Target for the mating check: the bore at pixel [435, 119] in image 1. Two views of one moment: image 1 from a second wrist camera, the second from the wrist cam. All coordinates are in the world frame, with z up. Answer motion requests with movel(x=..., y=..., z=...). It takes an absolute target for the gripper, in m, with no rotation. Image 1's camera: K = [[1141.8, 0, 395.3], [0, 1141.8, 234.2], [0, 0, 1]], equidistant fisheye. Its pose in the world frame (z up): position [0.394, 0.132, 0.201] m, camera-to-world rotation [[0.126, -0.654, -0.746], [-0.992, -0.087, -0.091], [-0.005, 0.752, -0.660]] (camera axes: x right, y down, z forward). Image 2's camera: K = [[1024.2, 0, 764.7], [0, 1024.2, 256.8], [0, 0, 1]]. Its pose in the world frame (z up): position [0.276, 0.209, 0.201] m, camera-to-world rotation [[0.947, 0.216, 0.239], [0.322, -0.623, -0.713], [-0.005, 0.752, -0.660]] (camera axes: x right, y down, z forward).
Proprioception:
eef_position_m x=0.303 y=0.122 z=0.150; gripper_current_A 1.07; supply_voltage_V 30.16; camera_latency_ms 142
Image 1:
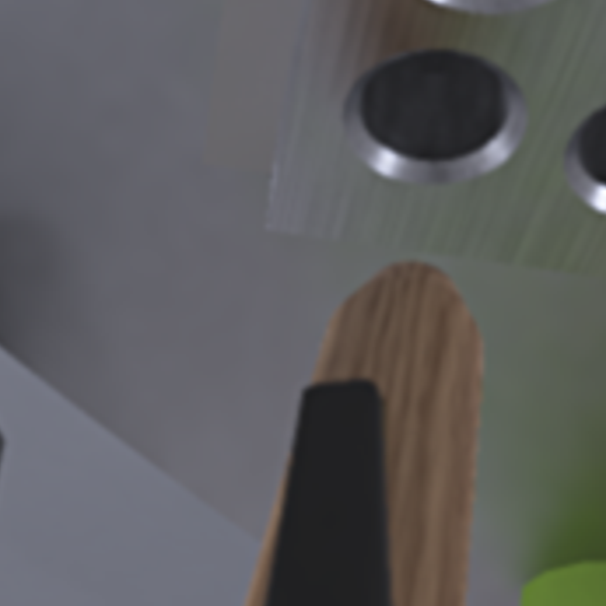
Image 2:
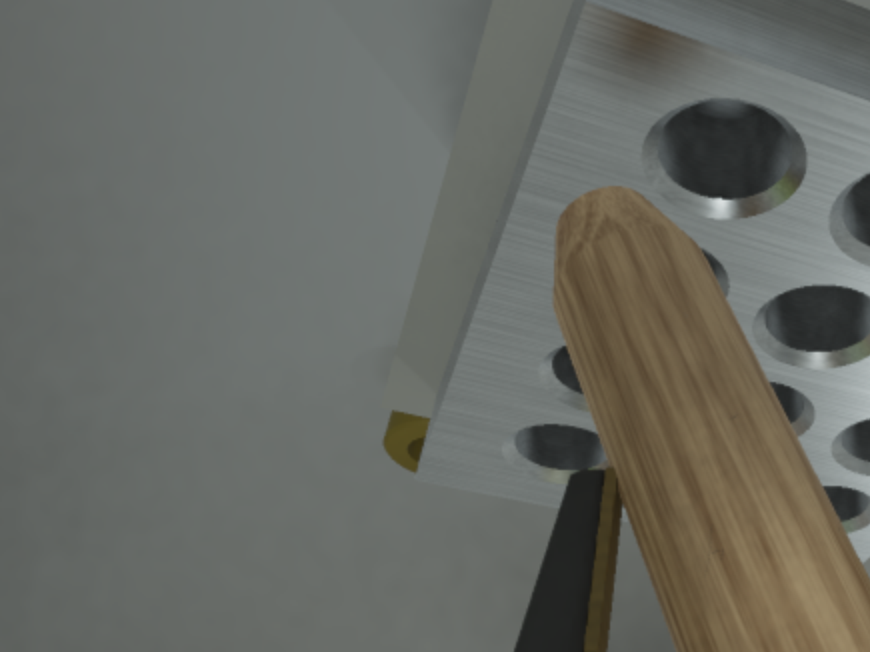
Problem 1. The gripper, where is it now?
x=0.303 y=0.122 z=0.150
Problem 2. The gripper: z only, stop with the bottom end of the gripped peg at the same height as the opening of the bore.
movel(x=0.303, y=0.122, z=0.133)
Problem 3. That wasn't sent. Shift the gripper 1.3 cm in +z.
movel(x=0.303, y=0.122, z=0.163)
